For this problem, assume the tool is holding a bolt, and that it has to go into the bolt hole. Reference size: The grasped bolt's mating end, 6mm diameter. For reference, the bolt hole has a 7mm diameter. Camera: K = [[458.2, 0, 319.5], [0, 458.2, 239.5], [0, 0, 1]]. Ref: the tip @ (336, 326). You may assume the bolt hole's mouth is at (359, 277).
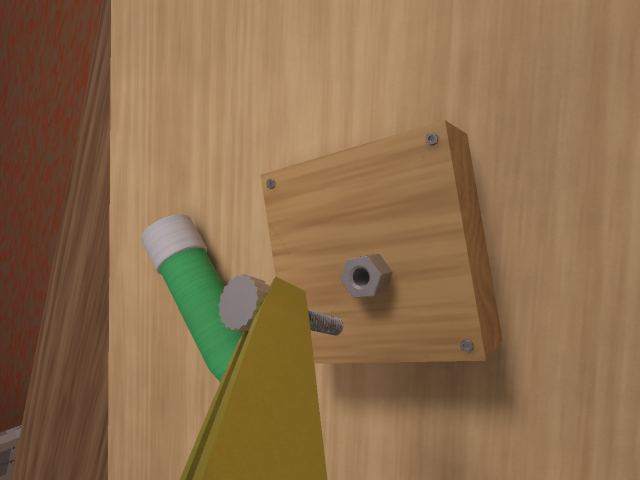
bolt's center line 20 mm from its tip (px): (297, 316)
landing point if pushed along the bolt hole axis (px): (367, 314)

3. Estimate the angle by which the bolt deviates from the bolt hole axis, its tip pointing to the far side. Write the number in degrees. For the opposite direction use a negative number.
0
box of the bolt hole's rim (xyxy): [351, 268, 368, 286]
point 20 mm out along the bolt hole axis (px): (333, 283)

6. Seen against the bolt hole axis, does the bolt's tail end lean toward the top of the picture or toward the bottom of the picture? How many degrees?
20° up

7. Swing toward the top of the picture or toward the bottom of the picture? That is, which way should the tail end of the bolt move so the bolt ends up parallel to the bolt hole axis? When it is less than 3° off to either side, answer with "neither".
down
